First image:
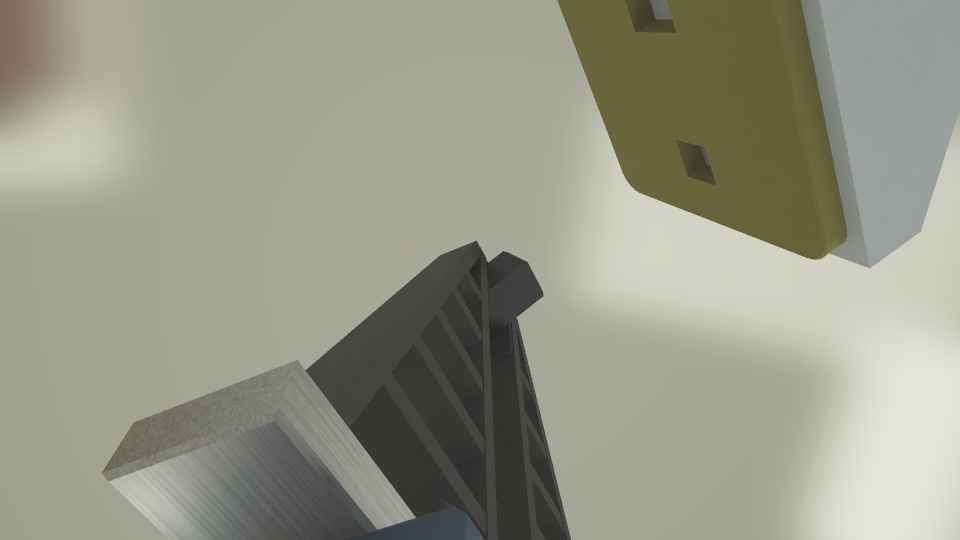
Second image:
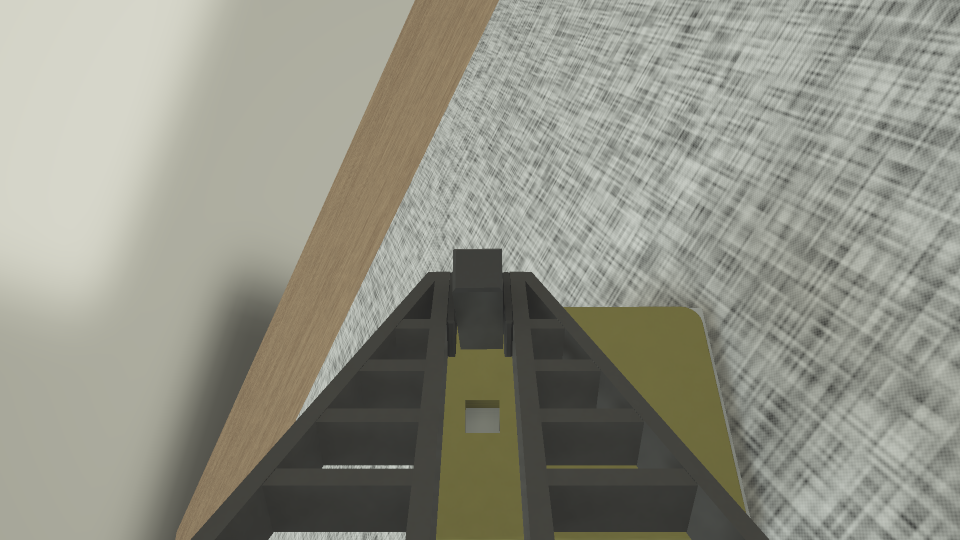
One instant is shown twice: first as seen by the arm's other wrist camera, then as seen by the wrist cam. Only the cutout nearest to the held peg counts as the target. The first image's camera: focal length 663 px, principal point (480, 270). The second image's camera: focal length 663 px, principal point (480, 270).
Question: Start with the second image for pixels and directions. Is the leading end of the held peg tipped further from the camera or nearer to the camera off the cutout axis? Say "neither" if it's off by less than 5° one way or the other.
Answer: further
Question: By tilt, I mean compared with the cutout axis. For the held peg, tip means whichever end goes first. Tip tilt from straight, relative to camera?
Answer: 7° away from the camera.
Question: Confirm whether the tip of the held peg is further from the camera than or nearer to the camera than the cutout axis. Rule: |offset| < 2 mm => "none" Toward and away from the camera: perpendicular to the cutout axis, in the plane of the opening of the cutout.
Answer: none
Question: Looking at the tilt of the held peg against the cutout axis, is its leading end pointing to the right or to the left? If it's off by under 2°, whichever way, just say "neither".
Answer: neither
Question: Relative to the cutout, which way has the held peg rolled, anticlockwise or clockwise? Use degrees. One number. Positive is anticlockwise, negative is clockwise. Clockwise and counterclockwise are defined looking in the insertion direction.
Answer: 0
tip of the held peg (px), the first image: (525, 271)
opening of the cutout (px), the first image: (695, 162)
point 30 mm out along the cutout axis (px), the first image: (585, 234)
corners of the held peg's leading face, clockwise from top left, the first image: (507, 252), (527, 261), (543, 291), (523, 280)
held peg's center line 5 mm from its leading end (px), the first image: (507, 285)
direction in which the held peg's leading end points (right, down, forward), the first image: [0.77, -0.59, 0.24]
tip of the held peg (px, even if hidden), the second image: (481, 331)
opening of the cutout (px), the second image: (482, 416)
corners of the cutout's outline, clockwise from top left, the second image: (465, 400), (499, 399), (500, 432), (464, 432)
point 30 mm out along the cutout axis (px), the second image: (481, 365)
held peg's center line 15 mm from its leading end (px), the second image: (479, 300)
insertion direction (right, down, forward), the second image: [0.01, 0.58, 0.81]
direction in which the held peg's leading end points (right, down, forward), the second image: [0.03, 0.49, 0.87]
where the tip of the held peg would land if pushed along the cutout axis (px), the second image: (483, 413)
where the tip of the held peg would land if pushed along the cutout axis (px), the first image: (693, 161)
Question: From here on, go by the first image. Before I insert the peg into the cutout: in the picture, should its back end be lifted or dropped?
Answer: Lifted
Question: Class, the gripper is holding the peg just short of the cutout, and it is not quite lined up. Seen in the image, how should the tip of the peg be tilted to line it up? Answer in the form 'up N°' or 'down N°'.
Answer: down 4°
